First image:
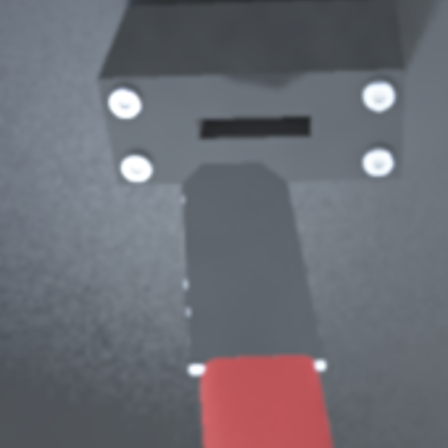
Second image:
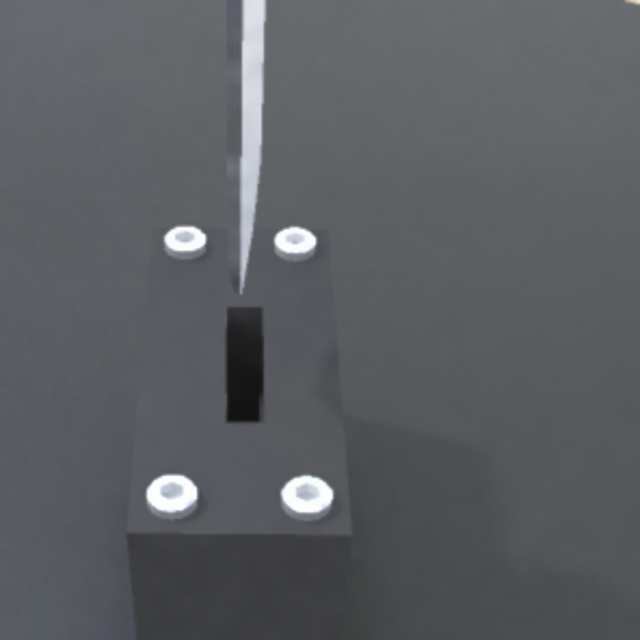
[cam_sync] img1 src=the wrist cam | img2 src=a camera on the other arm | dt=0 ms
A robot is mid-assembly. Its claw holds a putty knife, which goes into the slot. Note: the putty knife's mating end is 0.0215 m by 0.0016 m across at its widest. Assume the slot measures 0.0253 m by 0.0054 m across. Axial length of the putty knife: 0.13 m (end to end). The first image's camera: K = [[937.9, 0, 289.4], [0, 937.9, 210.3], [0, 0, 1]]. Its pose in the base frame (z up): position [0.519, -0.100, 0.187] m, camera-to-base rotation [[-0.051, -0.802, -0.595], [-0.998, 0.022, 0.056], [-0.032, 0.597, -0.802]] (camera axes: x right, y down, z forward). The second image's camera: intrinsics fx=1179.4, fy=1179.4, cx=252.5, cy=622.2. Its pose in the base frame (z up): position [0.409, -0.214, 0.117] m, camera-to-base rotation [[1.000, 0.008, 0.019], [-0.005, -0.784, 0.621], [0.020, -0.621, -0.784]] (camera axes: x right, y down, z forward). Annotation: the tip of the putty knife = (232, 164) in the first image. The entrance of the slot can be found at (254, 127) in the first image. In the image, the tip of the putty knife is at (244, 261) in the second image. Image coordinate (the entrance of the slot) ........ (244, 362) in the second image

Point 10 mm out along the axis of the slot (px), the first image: (251, 152)
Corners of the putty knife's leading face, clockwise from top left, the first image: (203, 162), (261, 162), (261, 165), (203, 166)
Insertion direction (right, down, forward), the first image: [0.03, -0.60, 0.80]
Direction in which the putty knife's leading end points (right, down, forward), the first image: [-0.12, -0.59, 0.80]
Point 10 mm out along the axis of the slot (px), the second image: (245, 303)
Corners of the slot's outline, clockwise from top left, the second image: (226, 306), (262, 307), (264, 423), (225, 422)
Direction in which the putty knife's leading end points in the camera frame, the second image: [-0.02, 0.50, 0.87]
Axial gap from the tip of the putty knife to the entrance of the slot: 14 mm
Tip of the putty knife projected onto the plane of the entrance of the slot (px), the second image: (242, 345)
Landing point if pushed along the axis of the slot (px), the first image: (237, 129)
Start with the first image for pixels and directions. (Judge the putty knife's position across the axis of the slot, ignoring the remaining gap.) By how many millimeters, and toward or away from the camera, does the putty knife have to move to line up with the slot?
1 mm toward the camera.
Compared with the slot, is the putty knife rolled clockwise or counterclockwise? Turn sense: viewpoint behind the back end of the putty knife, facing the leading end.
Clockwise
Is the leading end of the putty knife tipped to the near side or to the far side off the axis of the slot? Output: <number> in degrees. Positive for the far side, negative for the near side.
+1
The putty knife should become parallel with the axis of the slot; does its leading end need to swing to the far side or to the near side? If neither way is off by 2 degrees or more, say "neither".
neither
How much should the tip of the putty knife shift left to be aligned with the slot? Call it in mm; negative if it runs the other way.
-4
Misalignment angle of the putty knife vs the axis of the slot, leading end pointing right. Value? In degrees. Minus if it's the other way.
-9
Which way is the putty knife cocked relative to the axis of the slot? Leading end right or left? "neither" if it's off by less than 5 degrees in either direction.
Left
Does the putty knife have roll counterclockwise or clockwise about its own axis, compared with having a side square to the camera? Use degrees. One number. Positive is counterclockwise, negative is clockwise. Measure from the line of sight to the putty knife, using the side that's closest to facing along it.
-8
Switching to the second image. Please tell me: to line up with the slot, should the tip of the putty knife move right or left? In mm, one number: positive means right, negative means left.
0
